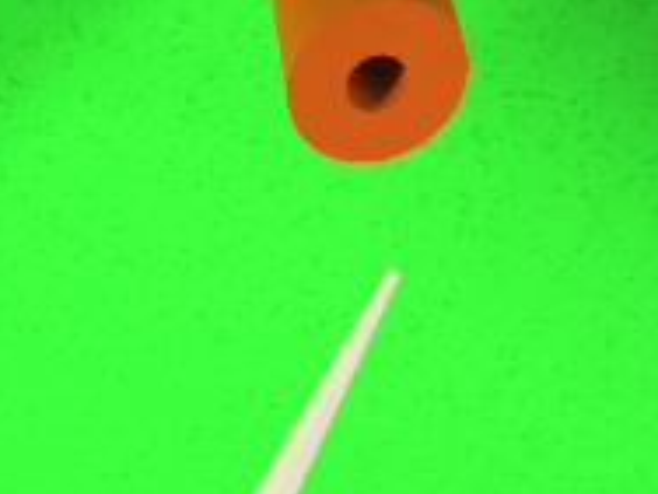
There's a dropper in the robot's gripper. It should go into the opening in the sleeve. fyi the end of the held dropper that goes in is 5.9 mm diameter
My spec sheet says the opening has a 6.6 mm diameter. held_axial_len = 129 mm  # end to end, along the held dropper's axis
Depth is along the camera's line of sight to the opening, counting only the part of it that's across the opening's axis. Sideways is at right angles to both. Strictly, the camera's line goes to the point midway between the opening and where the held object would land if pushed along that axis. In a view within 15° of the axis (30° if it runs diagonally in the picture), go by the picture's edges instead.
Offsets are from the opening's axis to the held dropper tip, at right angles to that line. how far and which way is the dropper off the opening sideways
2 mm left
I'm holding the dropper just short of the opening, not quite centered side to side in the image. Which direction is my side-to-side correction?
Rightward.
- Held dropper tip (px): [393, 273]
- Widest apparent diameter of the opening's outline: 65 px
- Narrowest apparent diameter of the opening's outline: 53 px
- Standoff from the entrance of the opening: 34 mm
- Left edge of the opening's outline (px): [346, 93]
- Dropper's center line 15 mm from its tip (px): [327, 397]
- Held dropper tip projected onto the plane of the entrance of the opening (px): [355, 82]
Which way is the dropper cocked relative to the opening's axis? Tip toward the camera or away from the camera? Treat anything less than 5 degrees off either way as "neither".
Toward
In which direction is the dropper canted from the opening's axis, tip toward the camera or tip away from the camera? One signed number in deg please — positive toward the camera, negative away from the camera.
10
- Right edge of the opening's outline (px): [407, 74]
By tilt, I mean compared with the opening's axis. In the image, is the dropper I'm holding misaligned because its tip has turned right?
Yes
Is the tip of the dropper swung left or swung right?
It's swung right.
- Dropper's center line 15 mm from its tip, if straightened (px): [413, 374]
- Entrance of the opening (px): [376, 83]
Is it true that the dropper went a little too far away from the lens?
No
